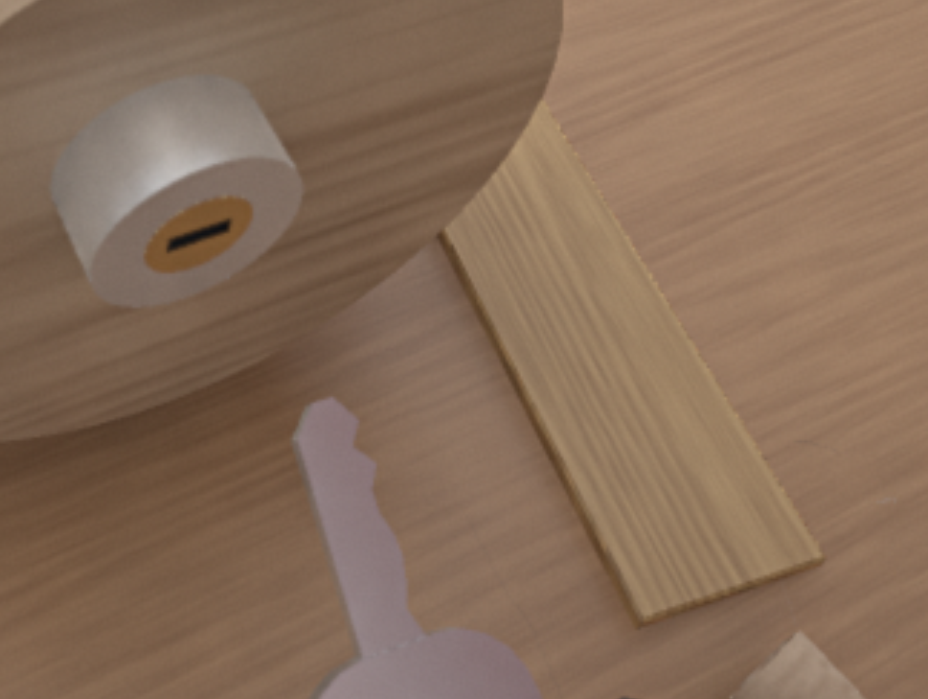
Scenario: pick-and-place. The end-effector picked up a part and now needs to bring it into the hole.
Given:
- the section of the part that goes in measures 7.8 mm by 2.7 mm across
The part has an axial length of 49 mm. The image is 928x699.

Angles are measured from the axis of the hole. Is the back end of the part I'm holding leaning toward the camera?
No.
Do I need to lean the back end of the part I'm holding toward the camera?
Yes.
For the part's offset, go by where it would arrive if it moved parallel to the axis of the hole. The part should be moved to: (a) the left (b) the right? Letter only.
a
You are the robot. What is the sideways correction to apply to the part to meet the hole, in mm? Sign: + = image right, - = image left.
-3.1 mm
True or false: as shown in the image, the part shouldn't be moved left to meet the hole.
False
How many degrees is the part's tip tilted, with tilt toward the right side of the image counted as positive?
11.7°
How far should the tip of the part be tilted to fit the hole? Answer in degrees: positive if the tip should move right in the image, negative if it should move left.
-11.7°
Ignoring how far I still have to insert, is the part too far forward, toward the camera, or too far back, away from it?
It's too far back.
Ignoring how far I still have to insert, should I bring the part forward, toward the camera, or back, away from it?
I should bring it forward.
